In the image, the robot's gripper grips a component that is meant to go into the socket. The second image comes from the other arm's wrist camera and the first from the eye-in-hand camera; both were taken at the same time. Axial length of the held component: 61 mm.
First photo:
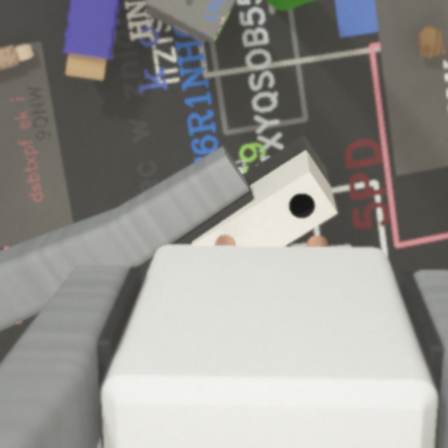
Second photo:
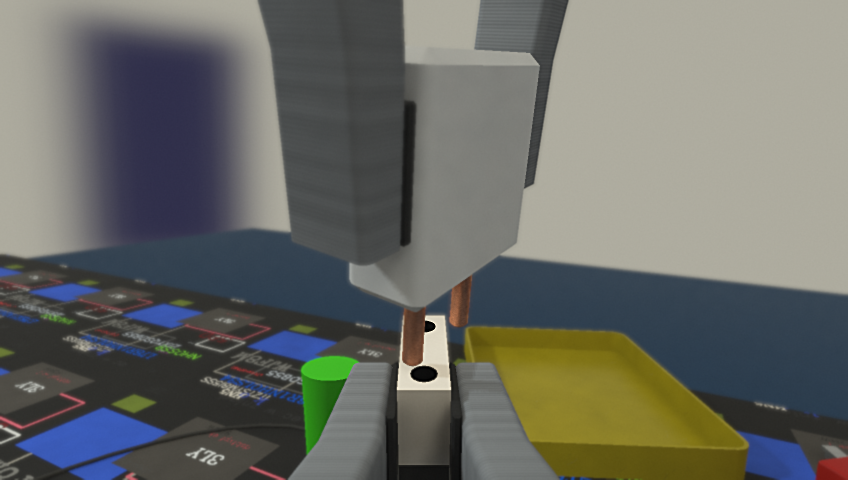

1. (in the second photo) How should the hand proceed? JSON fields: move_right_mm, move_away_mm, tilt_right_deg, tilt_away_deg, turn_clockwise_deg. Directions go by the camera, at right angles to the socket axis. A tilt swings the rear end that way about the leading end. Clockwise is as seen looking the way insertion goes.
{"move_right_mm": -2.9, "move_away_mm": -0.1, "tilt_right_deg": -3, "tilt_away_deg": 1, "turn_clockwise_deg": -34}
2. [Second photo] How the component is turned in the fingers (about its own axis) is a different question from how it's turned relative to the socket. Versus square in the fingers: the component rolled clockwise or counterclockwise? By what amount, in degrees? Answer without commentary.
0°
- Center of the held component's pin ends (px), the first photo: [271, 243]
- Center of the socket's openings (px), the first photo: [263, 229]
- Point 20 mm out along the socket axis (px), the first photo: [260, 268]
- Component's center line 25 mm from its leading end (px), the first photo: [270, 304]
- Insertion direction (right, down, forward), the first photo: [0.02, -0.16, 0.99]
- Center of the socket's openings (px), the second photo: [424, 348]
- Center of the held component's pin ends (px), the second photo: [436, 341]
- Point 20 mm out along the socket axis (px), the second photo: [424, 266]
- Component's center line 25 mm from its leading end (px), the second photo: [444, 236]
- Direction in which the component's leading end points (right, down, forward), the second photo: [-0.05, 0.93, 0.37]
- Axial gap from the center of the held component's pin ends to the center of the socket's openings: 2 mm
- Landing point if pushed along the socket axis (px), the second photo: [436, 348]
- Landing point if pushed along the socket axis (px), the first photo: [271, 240]
